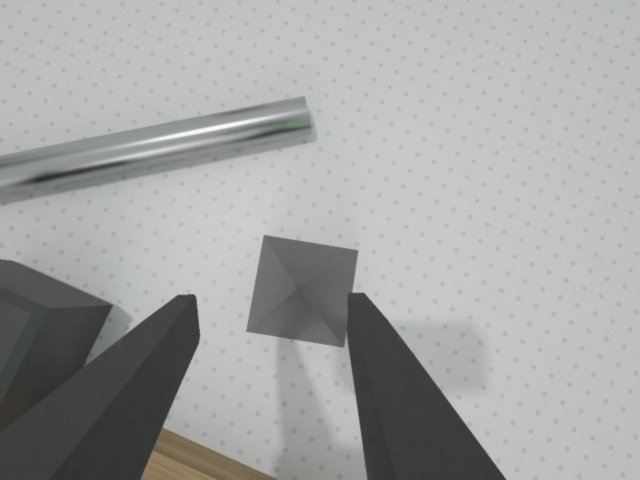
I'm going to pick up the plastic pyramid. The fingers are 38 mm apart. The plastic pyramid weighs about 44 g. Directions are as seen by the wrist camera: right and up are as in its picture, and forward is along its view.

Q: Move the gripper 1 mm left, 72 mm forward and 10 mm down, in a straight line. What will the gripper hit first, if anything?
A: The plastic pyramid

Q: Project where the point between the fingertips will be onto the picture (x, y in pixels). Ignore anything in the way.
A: (289, 306)
